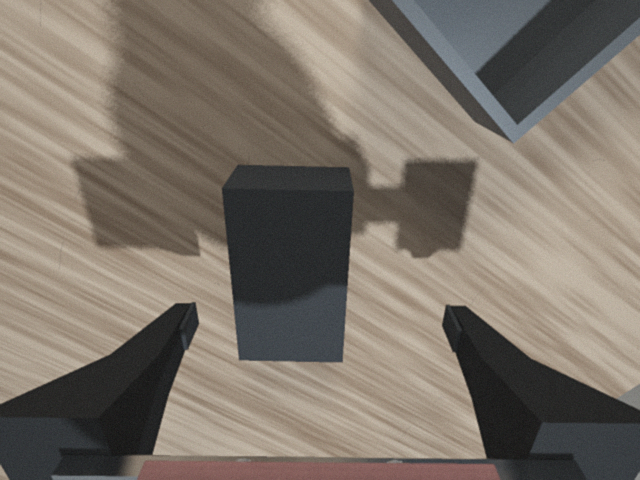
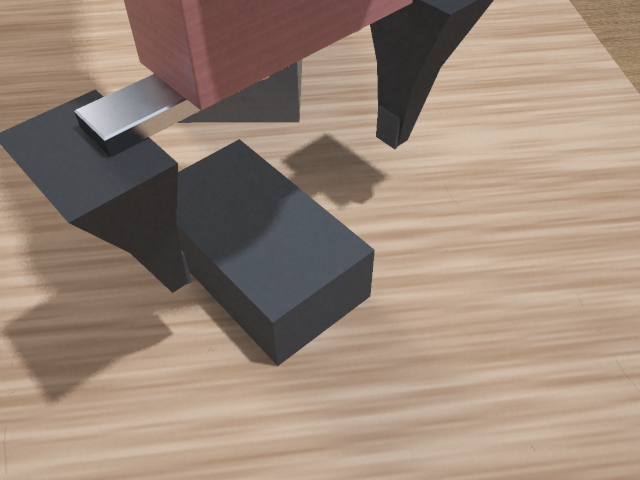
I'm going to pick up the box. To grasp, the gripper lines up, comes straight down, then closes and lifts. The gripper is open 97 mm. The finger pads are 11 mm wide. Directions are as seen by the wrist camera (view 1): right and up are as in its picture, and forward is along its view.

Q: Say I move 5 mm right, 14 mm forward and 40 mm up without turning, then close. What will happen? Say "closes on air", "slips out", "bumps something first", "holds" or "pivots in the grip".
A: holds

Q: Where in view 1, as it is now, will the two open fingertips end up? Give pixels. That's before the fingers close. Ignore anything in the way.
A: [218, 213] and [444, 215]

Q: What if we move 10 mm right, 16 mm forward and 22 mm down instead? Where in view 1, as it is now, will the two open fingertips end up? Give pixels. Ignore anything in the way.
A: [231, 355] and [453, 358]

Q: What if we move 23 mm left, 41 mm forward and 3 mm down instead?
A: [177, 303] and [371, 304]

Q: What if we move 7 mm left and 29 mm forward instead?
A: [202, 301] and [408, 302]

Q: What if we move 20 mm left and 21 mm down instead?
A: [146, 365] and [392, 367]

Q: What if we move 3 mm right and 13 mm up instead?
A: [204, 280] and [449, 283]

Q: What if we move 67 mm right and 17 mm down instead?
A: [366, 355] and [611, 357]

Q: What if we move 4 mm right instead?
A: [208, 312] and [453, 314]
